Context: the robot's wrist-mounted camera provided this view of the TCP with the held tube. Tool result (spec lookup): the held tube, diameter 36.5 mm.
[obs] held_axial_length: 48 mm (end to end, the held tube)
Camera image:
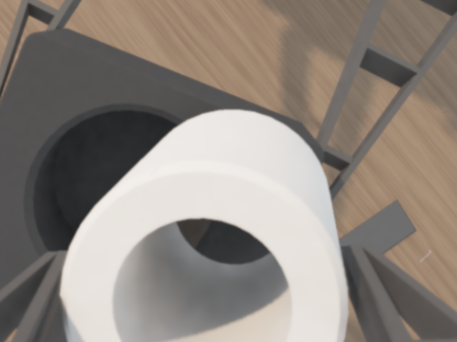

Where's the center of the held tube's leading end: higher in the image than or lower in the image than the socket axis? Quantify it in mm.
1.4 mm higher

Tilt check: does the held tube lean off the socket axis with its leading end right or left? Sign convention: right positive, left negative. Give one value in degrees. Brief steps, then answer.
Leading end at (233, 205)
30 mm back along its center line: (216, 259)
If it were straight, that would be at (239, 259)
The difference has a component of 23.4 px left
At about 6.76 px/mm, that's 23.4 / 6.76 = 3.5 mm
Its rear end leans asin(3.5 / 30) = 7° that way, so its leading end points right
So: 7

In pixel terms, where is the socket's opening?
(126, 204)

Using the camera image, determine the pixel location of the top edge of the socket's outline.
(125, 111)

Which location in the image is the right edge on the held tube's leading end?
(330, 207)

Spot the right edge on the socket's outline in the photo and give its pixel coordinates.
(219, 202)

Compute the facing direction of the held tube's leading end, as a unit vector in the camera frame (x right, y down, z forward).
[0.07, -0.07, 1.00]

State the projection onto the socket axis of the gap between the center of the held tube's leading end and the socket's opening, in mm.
7.5

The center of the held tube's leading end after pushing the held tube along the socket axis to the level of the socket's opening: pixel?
(231, 195)

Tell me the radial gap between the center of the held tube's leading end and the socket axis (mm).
20.9
